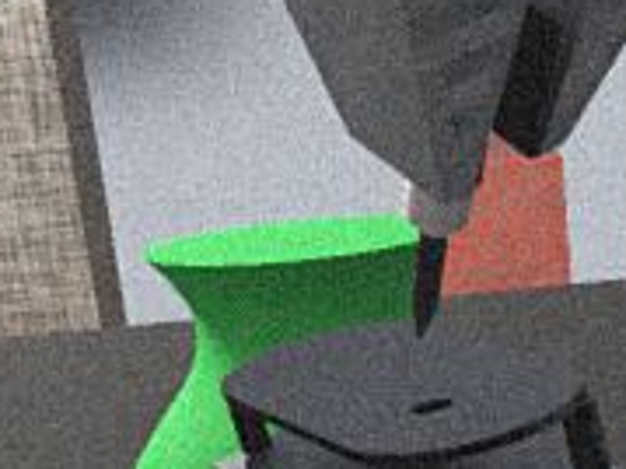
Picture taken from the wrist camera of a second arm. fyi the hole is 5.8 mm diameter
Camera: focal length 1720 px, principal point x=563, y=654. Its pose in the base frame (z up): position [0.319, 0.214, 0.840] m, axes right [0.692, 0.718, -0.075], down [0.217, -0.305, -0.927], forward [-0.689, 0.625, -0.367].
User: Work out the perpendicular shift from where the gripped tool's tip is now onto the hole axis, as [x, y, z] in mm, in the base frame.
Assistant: [-0.4, -0.7, -0.1]

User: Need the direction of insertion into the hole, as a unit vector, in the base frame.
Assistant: [0.04, 0.16, -0.99]

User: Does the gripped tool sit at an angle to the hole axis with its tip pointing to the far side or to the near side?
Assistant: far side

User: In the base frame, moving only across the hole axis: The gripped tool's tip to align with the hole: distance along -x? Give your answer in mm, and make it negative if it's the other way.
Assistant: 0.4

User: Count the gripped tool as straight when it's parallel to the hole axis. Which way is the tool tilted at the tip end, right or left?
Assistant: Left

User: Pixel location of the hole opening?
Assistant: x=431, y=406

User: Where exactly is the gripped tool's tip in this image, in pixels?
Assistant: x=419, y=337

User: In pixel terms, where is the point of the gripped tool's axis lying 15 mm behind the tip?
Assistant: x=431, y=247

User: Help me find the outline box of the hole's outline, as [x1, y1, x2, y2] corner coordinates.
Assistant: [410, 398, 452, 414]

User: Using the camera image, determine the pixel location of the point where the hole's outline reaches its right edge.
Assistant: x=452, y=401

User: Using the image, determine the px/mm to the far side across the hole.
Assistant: 2.2

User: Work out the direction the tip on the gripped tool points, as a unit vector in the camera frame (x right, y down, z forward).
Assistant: [-0.16, 0.60, 0.78]

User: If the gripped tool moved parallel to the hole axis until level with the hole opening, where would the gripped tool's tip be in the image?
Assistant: x=437, y=404
